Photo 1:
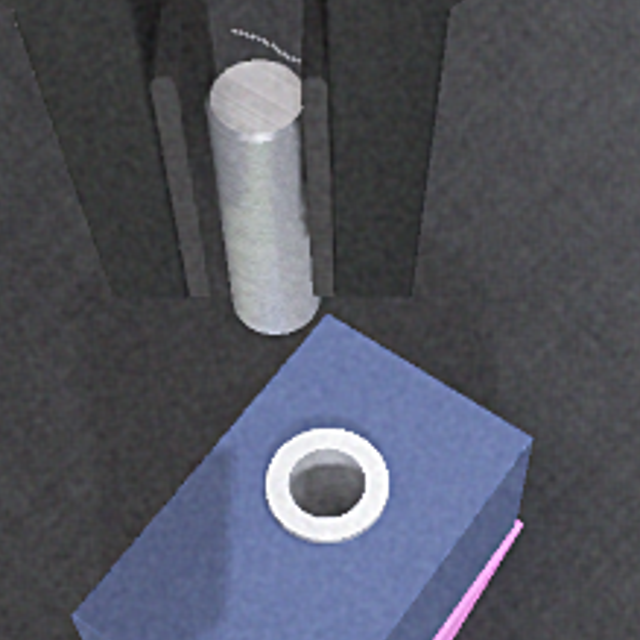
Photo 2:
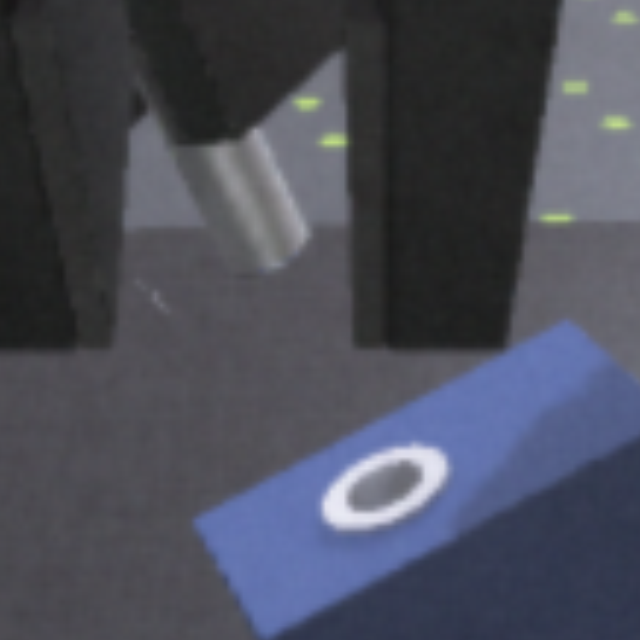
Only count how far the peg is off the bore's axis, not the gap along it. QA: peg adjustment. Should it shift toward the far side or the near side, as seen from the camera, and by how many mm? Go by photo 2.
Far side, 7.0 mm

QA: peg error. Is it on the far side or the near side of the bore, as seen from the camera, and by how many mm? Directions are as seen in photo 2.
Near side, 7.0 mm
